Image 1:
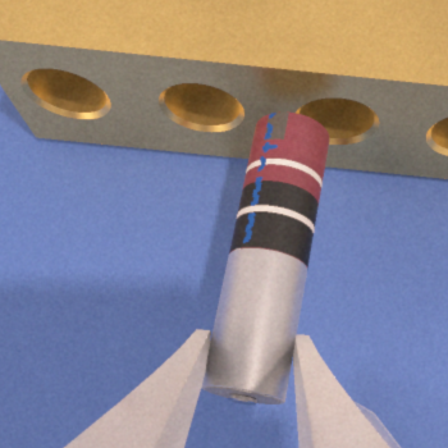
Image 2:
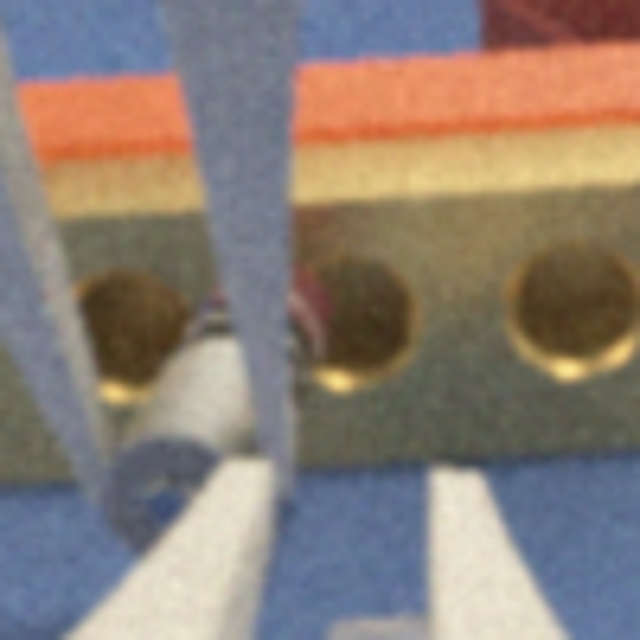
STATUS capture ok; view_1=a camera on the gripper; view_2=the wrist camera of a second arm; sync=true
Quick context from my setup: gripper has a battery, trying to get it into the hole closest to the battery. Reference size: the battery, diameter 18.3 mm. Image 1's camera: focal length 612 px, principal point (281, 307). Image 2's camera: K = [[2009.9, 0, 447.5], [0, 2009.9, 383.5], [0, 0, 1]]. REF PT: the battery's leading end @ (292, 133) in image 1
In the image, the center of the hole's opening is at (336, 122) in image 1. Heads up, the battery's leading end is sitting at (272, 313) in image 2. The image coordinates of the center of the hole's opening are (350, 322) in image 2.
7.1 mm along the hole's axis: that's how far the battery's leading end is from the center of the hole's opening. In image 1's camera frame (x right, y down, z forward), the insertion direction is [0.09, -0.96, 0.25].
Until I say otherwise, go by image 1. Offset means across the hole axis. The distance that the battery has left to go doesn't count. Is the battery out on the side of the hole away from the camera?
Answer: No
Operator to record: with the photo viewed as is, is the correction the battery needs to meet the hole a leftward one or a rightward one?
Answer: Rightward
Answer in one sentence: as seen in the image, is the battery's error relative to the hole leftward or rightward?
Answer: Its error is leftward.
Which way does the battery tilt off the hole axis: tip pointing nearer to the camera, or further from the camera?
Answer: Further
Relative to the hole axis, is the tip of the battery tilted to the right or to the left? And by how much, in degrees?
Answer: 5° right
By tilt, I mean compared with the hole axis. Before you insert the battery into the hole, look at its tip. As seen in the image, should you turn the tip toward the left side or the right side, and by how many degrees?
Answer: The left side, 5 degrees
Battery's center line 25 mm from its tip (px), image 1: (275, 226)
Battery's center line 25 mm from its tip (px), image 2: (239, 376)
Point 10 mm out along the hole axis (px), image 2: (346, 347)
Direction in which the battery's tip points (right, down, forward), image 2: [0.10, -0.38, 0.92]
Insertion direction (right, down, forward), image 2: [0.02, -0.40, 0.92]
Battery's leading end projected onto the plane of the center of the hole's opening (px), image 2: (276, 296)
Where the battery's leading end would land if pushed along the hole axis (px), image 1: (295, 107)
